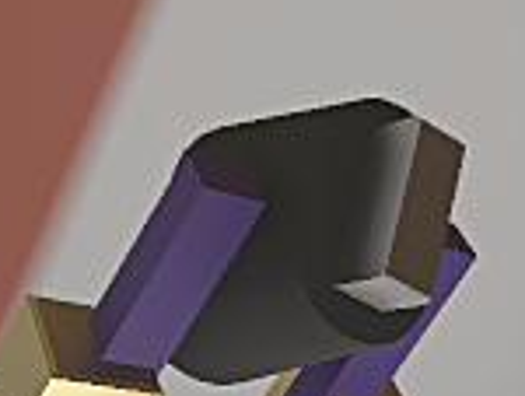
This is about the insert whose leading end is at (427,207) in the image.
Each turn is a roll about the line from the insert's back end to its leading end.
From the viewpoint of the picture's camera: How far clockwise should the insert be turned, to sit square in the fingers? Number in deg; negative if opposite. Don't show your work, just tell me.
-13

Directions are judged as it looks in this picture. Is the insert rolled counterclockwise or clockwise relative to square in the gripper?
clockwise

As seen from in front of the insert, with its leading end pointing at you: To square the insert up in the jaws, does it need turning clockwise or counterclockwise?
counterclockwise

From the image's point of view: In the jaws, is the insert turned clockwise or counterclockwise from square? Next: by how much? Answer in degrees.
clockwise, 13 degrees
